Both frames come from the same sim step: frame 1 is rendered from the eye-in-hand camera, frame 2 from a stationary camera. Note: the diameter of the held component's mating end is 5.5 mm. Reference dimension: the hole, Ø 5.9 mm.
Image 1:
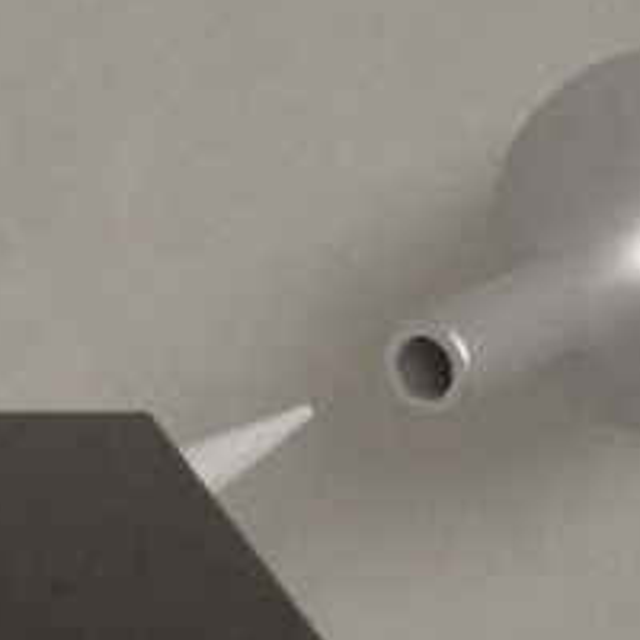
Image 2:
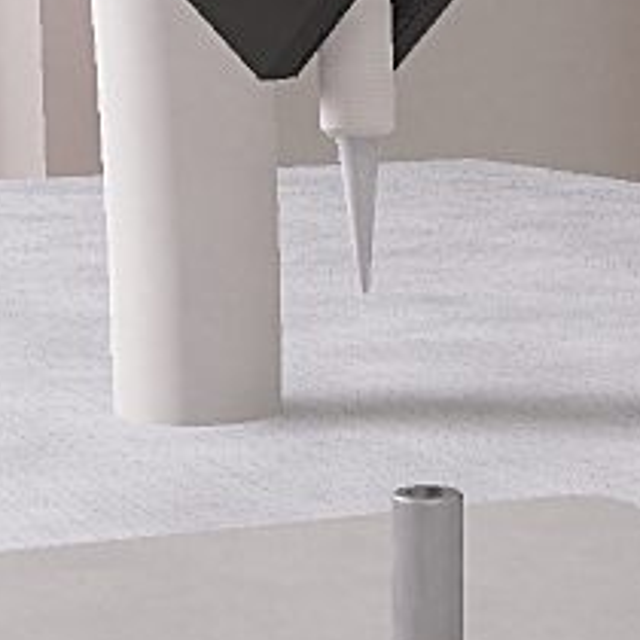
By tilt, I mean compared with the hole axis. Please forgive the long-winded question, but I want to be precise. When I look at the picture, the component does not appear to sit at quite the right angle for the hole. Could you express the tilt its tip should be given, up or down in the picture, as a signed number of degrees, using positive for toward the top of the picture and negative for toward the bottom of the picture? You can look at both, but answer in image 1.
-2°
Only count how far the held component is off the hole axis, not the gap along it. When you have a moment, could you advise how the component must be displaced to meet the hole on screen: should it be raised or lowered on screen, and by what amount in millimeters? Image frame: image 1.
Lowered, 1 mm
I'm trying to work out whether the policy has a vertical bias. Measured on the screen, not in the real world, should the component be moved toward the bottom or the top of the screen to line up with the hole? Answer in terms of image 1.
Bottom
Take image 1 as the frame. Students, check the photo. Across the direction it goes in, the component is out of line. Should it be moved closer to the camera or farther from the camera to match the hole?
Farther
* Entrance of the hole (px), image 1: (424, 368)
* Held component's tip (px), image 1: (307, 411)
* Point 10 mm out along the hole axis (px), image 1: (358, 401)
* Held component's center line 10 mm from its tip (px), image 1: (231, 454)
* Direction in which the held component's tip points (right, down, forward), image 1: [0.56, -0.37, 0.74]
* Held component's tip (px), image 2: (364, 294)
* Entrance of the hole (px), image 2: (427, 492)
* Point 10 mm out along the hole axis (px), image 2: (427, 416)
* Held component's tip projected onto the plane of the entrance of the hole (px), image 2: (365, 489)
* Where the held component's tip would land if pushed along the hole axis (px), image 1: (487, 323)
